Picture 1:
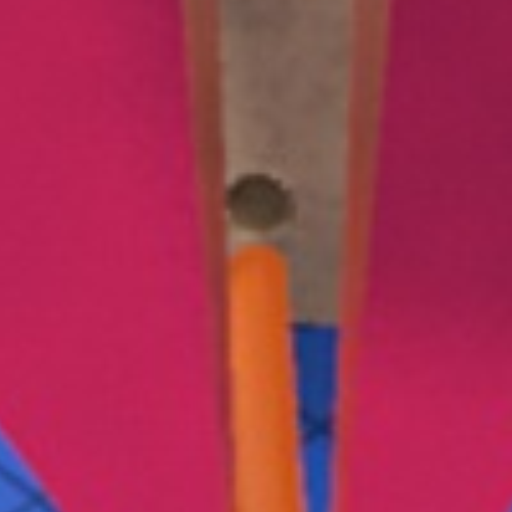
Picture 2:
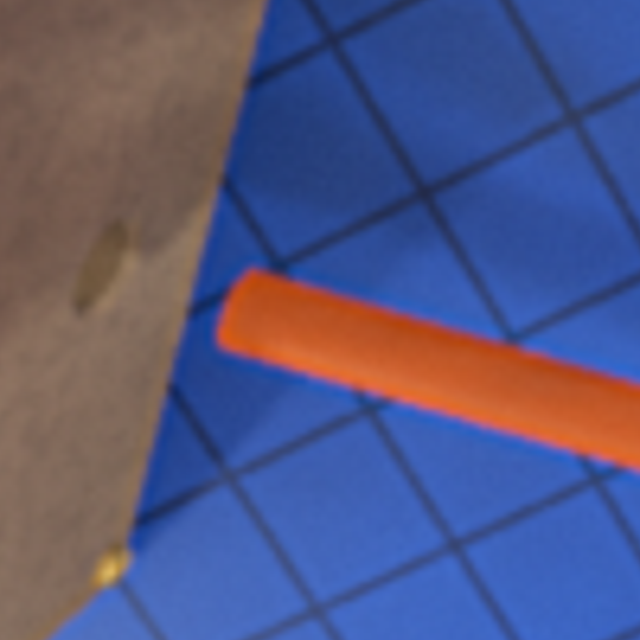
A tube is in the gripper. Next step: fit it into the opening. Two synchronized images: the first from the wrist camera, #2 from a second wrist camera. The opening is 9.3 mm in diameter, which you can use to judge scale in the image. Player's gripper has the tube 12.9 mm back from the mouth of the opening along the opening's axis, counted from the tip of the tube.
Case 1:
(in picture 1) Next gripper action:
Swing the tube's tail end 3° left, pivoting on its tip. Shift the tube 1 mm to the near side. Then slide it straight in.
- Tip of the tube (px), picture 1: x=256, y=270
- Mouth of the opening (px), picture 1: x=257, y=208
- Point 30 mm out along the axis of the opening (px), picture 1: x=254, y=348
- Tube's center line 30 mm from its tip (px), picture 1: x=265, y=423
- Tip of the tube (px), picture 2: x=240, y=309
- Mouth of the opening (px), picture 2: x=108, y=268
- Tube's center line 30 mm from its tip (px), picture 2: x=532, y=394
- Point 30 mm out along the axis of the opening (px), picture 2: x=401, y=368
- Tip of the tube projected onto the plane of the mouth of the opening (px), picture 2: x=113, y=265
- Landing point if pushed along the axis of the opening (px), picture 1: x=257, y=213
